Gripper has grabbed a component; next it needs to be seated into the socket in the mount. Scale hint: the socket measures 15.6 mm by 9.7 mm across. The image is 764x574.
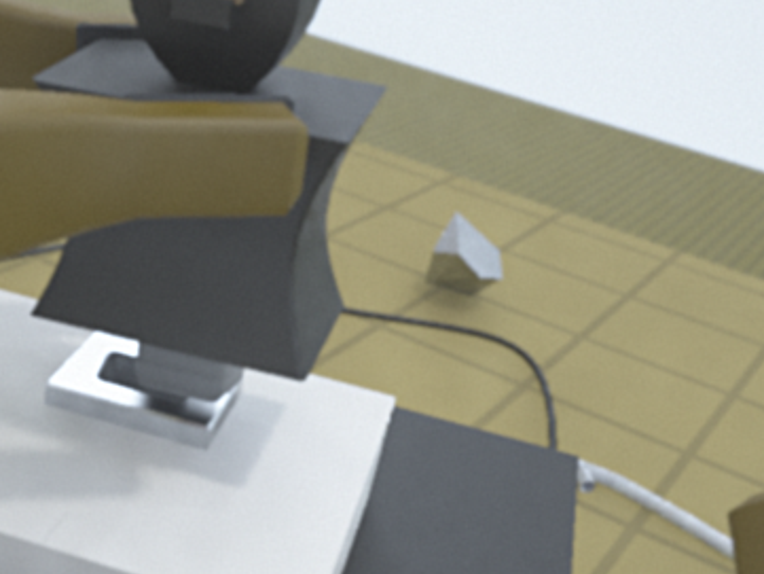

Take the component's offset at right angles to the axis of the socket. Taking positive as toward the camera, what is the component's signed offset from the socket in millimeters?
+4 mm
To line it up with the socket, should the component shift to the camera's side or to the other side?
the other side
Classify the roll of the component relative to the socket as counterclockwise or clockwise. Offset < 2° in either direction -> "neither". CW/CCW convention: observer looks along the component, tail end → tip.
neither
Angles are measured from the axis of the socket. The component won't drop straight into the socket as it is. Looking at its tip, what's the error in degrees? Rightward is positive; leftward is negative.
+2°
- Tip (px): (185, 380)
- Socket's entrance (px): (148, 376)
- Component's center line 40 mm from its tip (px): (216, 90)
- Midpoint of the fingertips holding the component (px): (246, 103)
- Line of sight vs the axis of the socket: 61°
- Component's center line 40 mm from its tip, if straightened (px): (229, 90)
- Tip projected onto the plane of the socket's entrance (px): (182, 396)
